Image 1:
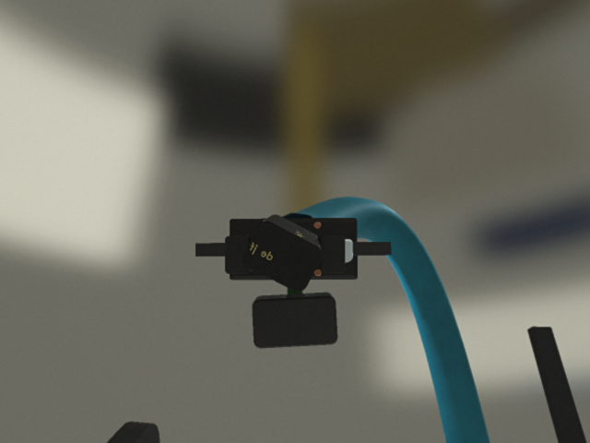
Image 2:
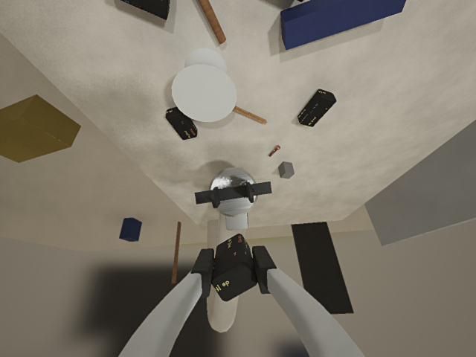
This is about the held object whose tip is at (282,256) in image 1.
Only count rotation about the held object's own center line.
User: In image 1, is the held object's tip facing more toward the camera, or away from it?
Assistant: Toward
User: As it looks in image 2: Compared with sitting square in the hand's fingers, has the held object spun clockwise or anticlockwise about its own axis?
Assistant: Anticlockwise
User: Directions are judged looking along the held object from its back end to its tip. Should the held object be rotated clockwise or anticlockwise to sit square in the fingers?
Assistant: Clockwise
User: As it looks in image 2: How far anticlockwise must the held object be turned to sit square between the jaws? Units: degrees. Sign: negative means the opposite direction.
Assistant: -28
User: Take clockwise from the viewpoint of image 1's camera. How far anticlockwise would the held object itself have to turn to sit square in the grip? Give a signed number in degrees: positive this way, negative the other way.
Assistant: 28
